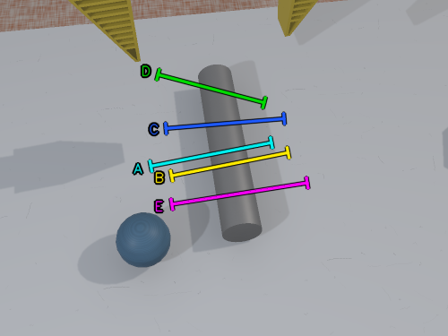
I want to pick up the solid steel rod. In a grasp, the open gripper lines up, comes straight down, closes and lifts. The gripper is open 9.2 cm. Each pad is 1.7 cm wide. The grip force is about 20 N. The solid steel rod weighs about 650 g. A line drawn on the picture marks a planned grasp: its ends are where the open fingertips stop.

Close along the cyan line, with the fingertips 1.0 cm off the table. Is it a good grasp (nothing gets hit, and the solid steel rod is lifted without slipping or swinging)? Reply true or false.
true
